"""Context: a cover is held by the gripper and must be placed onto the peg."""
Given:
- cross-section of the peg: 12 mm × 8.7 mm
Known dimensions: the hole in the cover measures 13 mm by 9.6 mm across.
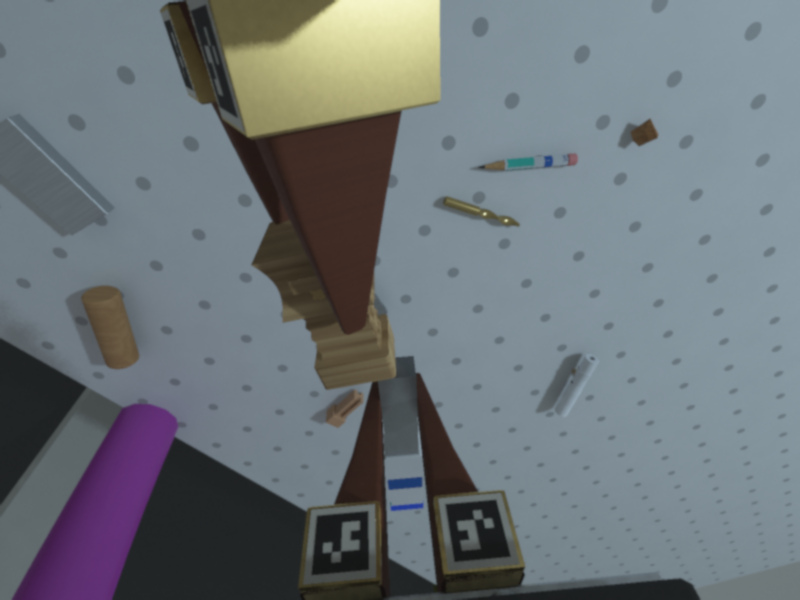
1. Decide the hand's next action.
Swing the cover's rear end 10 degrees right, pivoting on its leading end. Move the cover 10.7 mm right. Then guide it straight on.
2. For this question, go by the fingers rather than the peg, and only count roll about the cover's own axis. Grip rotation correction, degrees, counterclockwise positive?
+29°
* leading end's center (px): (361, 361)
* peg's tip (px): (396, 367)
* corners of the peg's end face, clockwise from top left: (377, 358), (413, 355), (416, 376), (377, 379)
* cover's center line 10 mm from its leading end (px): (351, 338)
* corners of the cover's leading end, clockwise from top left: (330, 346), (394, 334), (396, 378), (324, 391)
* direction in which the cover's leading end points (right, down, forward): [0.21, 0.76, 0.62]
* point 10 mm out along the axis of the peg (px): (394, 345)
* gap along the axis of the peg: 5.1 mm
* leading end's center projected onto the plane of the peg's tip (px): (362, 372)
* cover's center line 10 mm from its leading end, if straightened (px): (357, 338)
